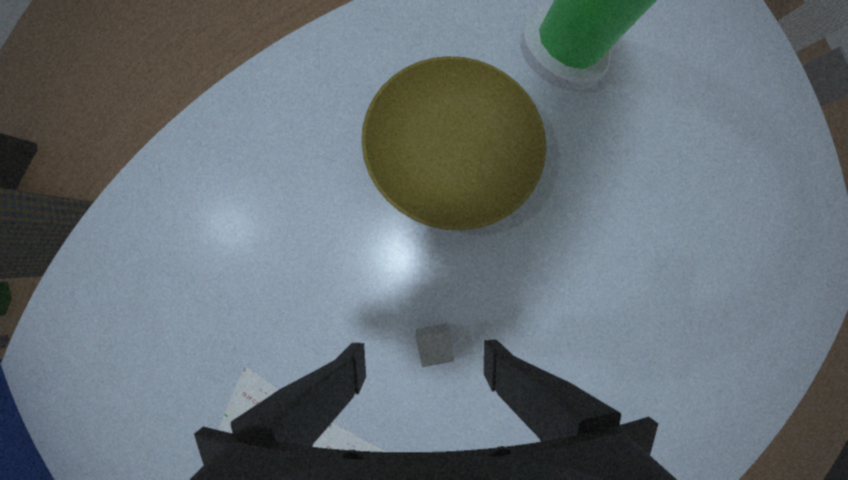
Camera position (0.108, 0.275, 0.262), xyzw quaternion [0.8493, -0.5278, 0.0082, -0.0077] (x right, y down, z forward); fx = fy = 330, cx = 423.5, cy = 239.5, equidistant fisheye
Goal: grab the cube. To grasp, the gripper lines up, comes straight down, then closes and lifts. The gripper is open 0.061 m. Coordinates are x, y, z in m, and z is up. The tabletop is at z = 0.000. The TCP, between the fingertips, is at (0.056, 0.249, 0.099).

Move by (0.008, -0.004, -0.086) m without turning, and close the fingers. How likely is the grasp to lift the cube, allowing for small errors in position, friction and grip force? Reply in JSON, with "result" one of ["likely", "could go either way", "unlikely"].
{"result": "unlikely"}

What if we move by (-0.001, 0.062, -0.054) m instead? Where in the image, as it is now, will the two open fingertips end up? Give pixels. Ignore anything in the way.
(298, 292) and (385, 292)

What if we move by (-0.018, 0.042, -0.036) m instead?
(305, 333) and (399, 335)
